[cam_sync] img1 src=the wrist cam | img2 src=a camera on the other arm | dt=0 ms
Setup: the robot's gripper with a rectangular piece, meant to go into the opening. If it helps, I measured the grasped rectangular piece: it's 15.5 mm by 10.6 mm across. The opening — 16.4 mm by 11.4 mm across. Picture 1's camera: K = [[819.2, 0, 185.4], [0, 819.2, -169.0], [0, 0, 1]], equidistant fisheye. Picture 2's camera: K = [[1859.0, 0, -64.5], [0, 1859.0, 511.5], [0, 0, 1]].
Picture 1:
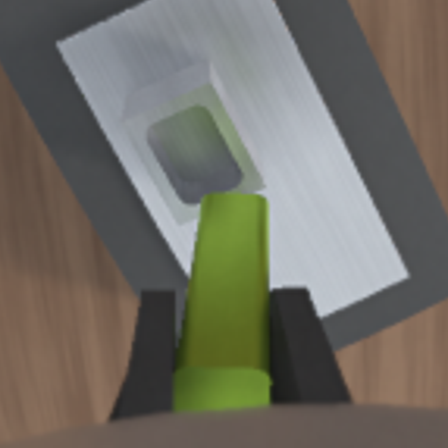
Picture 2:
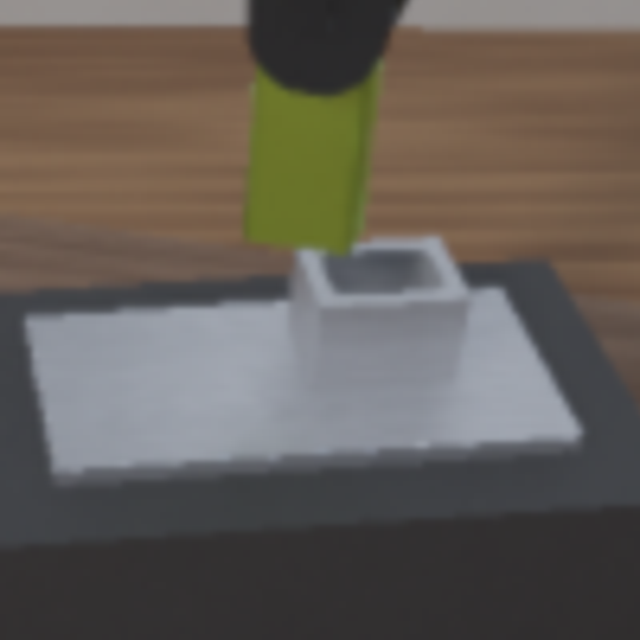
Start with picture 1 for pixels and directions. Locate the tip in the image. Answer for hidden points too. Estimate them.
[234, 235]
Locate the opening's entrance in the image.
[194, 156]
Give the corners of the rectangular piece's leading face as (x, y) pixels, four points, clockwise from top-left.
[201, 192], [269, 193], [266, 275], [200, 274]
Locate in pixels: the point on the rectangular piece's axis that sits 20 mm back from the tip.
[229, 305]
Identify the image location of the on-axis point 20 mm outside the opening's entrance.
[195, 210]
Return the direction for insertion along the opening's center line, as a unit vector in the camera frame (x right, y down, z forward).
[0.00, 0.00, 1.00]
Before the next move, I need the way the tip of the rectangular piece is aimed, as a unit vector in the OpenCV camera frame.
[0.09, -0.03, 1.00]
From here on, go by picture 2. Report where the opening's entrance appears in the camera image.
[381, 271]
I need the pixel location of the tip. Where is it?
[303, 232]
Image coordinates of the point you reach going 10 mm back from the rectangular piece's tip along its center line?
[309, 165]
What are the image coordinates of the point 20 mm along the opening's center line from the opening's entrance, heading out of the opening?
[400, 146]
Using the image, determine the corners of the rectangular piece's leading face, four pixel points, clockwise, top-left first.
[258, 208], [366, 224], [350, 256], [239, 239]
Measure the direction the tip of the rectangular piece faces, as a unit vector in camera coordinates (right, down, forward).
[0.02, 0.82, 0.57]
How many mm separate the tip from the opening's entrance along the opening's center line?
7.9 mm
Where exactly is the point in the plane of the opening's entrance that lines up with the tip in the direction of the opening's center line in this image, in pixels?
[297, 280]
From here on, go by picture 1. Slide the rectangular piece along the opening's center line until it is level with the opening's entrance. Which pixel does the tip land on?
[231, 213]
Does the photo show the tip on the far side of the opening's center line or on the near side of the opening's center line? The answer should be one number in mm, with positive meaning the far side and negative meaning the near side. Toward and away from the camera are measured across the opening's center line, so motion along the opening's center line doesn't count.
11.2
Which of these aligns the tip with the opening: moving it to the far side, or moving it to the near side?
Near side
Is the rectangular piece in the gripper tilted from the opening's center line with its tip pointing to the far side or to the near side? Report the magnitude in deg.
2° to the near side
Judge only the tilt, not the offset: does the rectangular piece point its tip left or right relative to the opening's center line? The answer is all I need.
Right
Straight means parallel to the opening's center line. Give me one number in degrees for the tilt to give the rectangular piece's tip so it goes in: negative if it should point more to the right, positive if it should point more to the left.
+5°
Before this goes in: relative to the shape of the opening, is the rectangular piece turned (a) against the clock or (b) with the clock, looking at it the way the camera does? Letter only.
b
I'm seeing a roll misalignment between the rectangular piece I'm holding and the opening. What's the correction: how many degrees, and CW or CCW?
26° CCW
